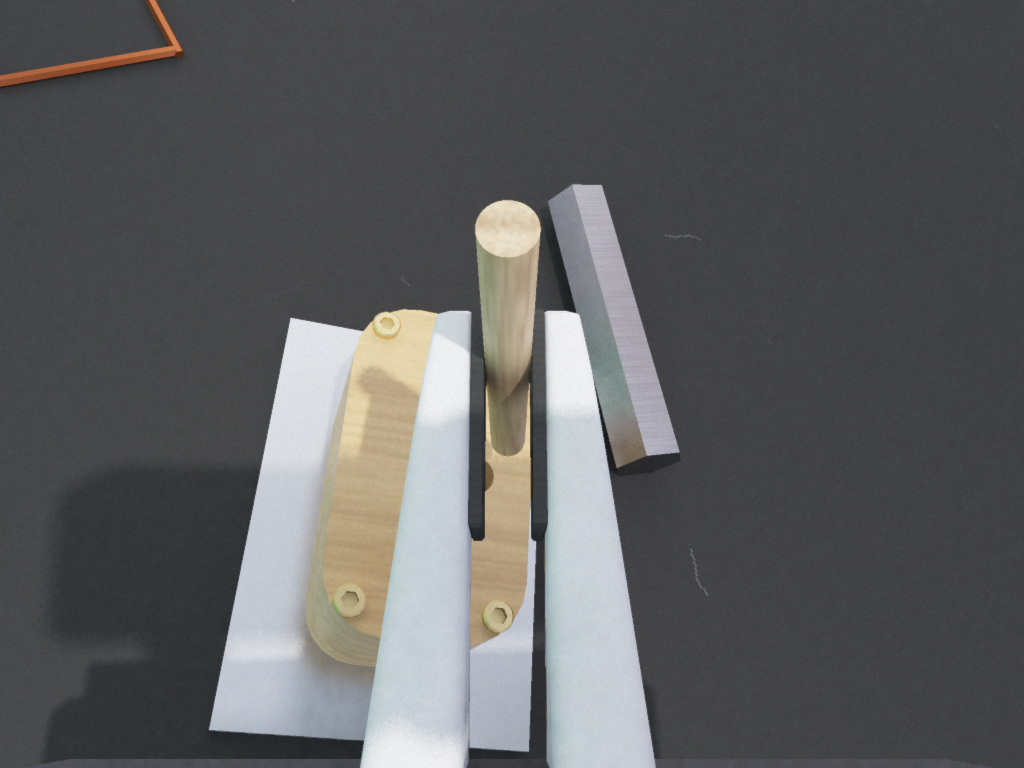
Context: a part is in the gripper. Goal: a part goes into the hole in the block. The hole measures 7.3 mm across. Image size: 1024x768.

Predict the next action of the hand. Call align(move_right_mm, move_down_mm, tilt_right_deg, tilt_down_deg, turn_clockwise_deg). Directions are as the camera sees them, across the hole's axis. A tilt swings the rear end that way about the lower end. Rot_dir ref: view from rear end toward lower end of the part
align(-0.3, -0.3, 17, -6, 0)

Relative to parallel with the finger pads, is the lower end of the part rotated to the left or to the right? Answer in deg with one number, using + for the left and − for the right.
0
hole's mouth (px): [475, 474]
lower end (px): [507, 439]
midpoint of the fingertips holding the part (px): [507, 324]
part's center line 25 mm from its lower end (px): [507, 391]
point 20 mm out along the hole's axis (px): [505, 438]
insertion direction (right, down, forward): [-0.29, 0.42, 0.86]
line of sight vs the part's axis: 16°
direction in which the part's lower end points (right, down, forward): [0.00, 0.35, 0.94]

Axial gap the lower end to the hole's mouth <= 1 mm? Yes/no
no
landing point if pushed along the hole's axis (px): [477, 476]
